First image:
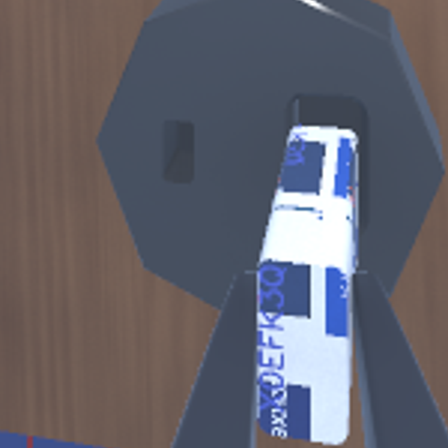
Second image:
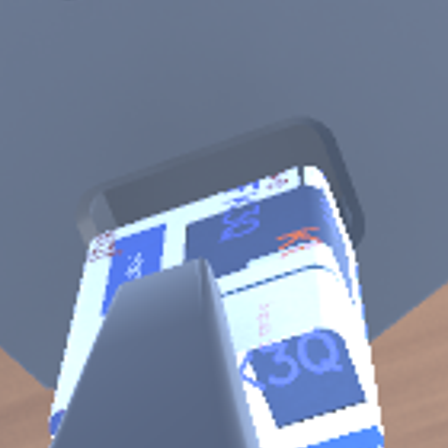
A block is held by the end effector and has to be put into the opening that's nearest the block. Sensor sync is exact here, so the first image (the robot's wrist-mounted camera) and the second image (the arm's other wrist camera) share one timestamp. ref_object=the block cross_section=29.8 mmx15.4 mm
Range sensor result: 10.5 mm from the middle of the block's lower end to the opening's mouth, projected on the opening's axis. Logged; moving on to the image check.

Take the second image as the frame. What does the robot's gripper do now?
It's lined up and straight, so push it straight in.
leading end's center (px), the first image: (323, 192)
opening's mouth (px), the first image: (326, 165)
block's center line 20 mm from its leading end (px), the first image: (314, 260)
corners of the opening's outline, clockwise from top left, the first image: (292, 98), (361, 103), (361, 233), (292, 226)
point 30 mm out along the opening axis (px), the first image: (314, 260)
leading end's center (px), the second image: (221, 256)
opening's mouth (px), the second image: (219, 221)
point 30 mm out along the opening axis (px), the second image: (215, 334)
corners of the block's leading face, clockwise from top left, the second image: (83, 240), (318, 159), (360, 271), (131, 346)
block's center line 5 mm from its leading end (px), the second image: (221, 274)
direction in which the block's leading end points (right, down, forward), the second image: [0.05, -0.39, 0.92]
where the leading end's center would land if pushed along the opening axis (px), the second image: (222, 220)
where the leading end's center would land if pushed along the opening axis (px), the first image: (326, 163)
